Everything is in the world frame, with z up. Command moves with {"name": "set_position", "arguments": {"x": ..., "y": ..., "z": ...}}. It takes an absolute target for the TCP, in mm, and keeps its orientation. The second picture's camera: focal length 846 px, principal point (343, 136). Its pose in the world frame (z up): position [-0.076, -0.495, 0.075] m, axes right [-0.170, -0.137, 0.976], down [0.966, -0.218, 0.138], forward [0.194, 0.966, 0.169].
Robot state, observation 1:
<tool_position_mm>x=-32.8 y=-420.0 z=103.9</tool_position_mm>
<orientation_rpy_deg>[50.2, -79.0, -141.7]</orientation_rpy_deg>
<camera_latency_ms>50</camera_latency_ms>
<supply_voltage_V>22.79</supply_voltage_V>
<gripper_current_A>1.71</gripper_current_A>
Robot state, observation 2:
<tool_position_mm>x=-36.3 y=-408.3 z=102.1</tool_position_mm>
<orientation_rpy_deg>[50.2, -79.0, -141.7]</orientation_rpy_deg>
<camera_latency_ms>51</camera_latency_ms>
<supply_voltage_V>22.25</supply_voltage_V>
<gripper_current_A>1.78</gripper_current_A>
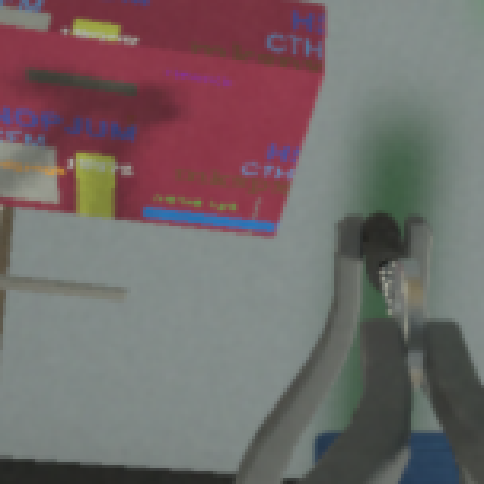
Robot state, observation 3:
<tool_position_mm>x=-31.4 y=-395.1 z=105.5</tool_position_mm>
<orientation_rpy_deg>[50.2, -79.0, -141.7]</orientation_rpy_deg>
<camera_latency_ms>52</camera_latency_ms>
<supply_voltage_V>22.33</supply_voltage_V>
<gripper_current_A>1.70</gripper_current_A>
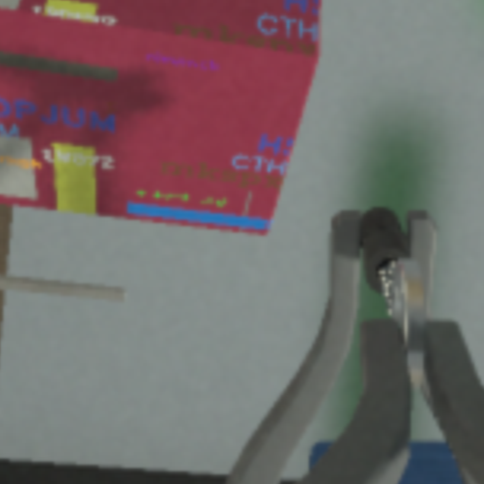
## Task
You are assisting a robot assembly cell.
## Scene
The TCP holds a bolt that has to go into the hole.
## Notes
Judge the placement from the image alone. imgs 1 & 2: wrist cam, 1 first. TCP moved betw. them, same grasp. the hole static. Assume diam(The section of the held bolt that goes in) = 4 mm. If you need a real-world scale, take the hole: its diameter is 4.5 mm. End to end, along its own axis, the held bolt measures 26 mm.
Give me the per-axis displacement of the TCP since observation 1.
x=1.4 y=24.9 z=1.6

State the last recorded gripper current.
1.70 A

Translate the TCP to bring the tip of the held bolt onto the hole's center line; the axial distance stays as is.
{"name": "set_position", "arguments": {"x": -29.7, "y": -395.1, "z": 105.8}}
